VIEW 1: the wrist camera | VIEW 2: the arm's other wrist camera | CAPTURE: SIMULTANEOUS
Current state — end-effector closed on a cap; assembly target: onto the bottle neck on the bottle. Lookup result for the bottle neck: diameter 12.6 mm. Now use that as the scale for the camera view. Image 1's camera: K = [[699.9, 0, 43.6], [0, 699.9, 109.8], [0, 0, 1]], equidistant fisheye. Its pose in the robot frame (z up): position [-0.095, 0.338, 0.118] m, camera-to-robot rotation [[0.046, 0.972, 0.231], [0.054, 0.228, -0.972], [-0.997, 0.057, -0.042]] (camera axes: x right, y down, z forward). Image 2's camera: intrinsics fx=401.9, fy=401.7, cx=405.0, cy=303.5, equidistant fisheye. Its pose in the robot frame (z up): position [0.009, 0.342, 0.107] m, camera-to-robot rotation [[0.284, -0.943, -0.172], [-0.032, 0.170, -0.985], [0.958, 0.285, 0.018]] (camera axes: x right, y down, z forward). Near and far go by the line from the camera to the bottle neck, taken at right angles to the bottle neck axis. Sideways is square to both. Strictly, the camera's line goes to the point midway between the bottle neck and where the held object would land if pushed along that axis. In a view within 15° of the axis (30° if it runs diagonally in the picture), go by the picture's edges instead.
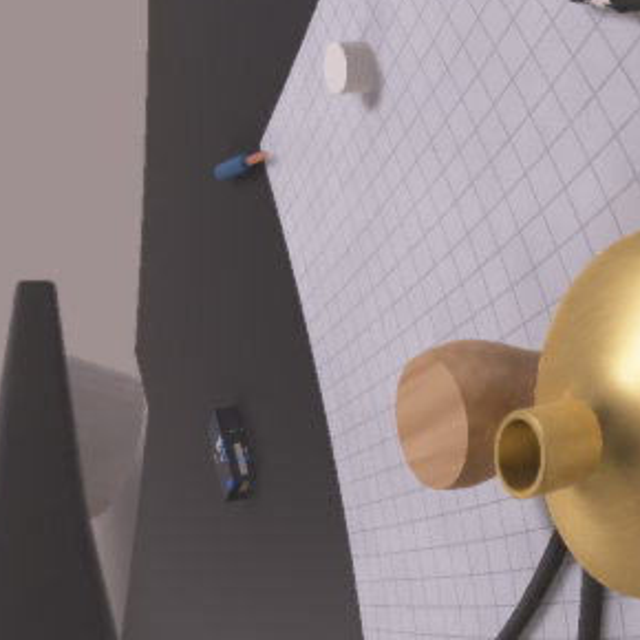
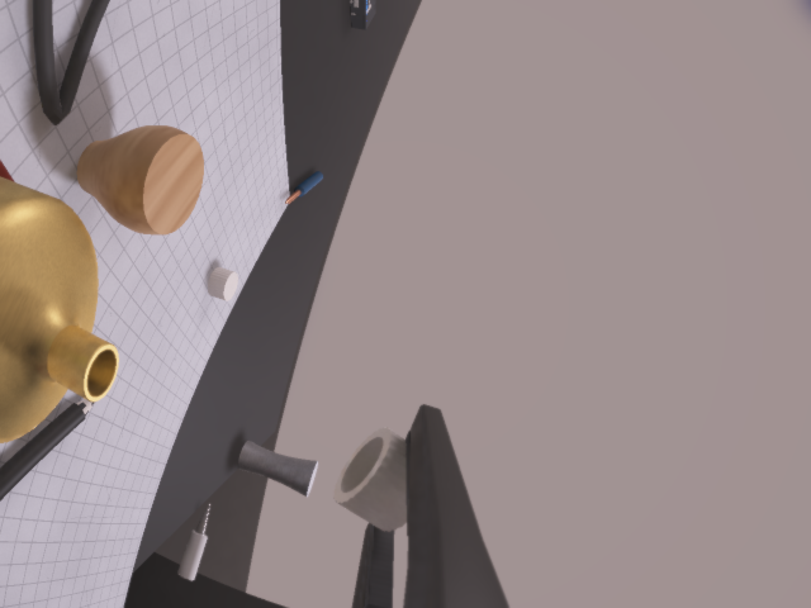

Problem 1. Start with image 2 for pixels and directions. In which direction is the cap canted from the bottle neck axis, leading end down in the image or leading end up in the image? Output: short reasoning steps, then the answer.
Leading end at (361, 464)
10 mm back along its center line: (399, 489)
If it were straight, that would be at (408, 477)
The difference has a component of 13.9 px down in the image
At about 4.69 px/mm, that's 13.9 / 4.69 = 3.0 mm
Its back end leans asin(3.0 / 10) = 17° that way, so its leading end points up in the image
So: up
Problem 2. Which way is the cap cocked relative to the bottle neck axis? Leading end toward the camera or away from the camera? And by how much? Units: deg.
toward, 13 deg
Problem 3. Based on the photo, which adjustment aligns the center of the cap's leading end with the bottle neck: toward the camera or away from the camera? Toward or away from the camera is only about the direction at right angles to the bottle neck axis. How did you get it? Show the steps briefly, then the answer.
Image 2: leading end at (361, 464), bottle neck at (102, 373)
Image 1: leading end at (110, 446), bottle neck at (518, 455)
Let g be the gap along the axis, d the offset away from image 2's camera, and s the offset downward in image 2
s ≈ -2.5 mm
In image 2 it looks 51.1 mm out along the axis: 0.86 g + 0.52 d + 0.01 s = 51.1
In image 1 it looks -7.1 mm across the axis (down is positive): -0.98 d - 0.18 s = -7.1
Solving: g = 54.8 mm, d = 7.7 mm
So: toward
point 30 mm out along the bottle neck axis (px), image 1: (320, 489)
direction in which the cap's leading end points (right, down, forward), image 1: [0.93, 0.37, 0.06]
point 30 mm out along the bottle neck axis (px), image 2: (232, 433)
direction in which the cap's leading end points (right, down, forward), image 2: [-0.75, -0.64, -0.16]
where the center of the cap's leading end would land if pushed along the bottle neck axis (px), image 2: (122, 370)
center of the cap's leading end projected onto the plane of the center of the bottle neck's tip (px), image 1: (497, 410)
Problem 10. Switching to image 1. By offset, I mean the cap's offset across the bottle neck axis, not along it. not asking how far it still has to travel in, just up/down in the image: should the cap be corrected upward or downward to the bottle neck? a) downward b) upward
a
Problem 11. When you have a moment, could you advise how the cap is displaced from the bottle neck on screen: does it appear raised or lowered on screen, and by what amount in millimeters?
Raised, 6.9 mm
